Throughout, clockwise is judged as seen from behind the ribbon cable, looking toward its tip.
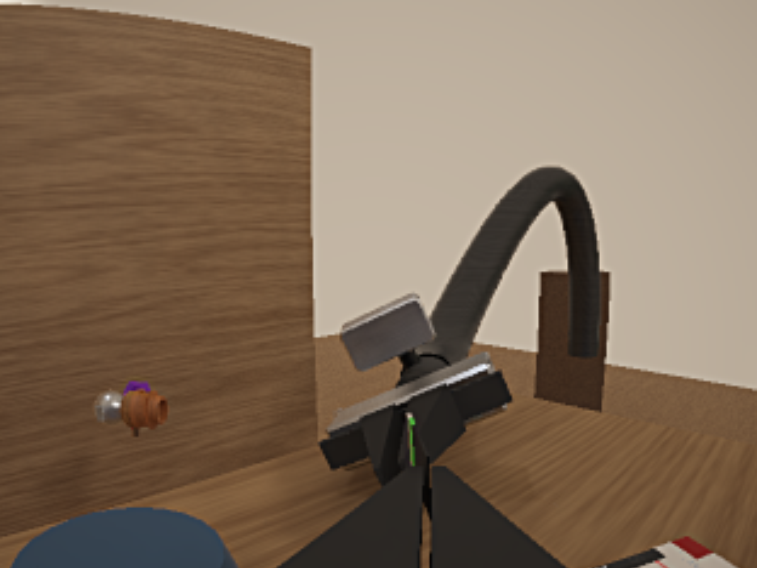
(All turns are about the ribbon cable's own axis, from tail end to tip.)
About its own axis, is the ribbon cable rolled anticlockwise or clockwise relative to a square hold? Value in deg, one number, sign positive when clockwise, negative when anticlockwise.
-4.5
